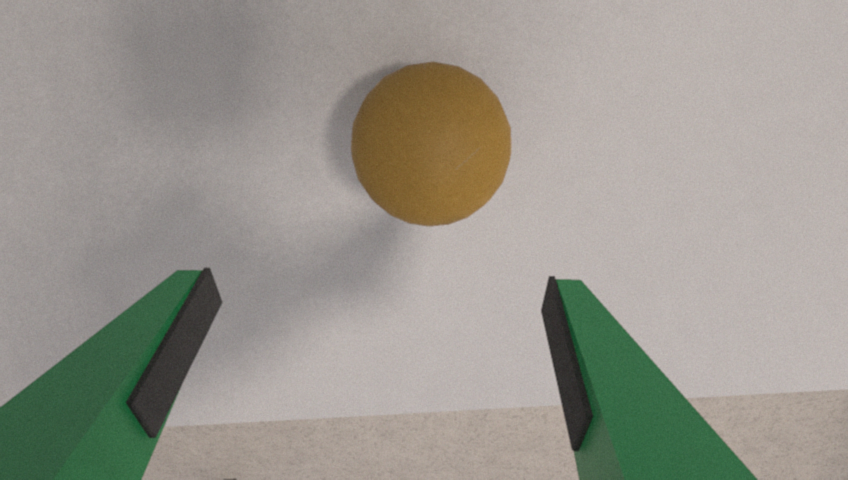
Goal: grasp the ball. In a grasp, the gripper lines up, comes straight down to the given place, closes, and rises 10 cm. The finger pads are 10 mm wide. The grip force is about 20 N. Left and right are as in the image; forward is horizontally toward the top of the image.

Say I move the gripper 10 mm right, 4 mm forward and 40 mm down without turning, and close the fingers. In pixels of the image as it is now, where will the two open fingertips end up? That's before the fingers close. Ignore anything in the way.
(309, 166) and (559, 171)

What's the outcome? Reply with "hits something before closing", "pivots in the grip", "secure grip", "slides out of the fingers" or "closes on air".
slides out of the fingers

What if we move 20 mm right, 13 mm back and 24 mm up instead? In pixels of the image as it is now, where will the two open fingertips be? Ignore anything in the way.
(300, 438) and (673, 450)

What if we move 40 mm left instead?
(15, 280) and (336, 288)

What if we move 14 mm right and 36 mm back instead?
(315, 394) and (580, 401)

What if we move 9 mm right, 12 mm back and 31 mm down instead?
(304, 235) and (550, 241)
